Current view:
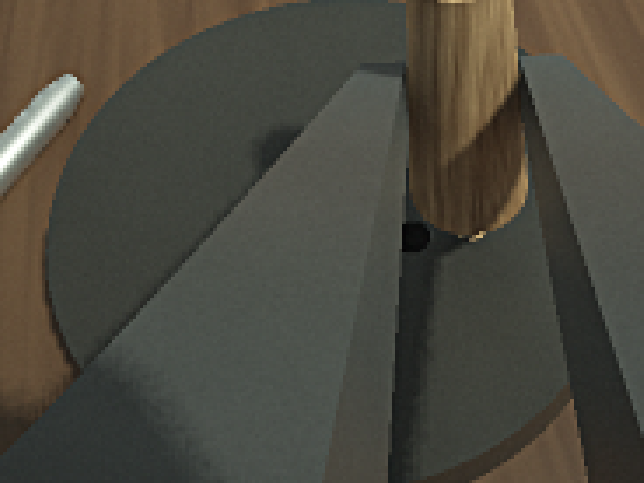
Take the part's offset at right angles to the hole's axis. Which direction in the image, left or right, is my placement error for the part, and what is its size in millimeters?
Right, 11.0 mm

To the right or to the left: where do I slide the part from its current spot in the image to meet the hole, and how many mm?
To the left, 11.0 mm
